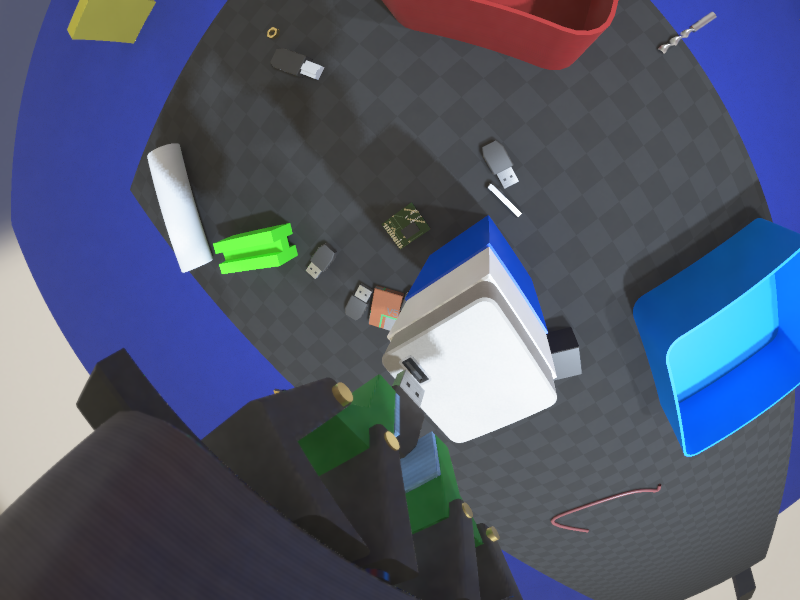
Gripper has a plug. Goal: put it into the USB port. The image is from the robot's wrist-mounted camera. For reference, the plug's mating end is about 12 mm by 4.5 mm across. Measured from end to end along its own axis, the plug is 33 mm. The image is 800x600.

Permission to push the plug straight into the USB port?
Yes. It's lined up and straight, so push it straight in.

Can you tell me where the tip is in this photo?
(411, 382)

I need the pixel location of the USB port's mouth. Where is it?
(415, 370)

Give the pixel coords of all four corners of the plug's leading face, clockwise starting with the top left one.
(397, 373), (406, 368), (425, 390), (416, 395)

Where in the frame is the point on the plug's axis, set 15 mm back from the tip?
(401, 408)

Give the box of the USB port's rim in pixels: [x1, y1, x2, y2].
[401, 357, 429, 383]

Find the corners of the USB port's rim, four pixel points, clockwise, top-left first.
(401, 362), (410, 357), (429, 379), (419, 383)

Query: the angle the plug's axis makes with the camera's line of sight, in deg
40.6°

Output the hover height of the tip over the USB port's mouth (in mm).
7.5 mm

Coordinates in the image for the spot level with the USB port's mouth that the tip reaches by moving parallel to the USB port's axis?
(415, 370)

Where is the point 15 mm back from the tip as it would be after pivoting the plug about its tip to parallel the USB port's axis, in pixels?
(401, 408)

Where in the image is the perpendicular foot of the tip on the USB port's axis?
(411, 382)
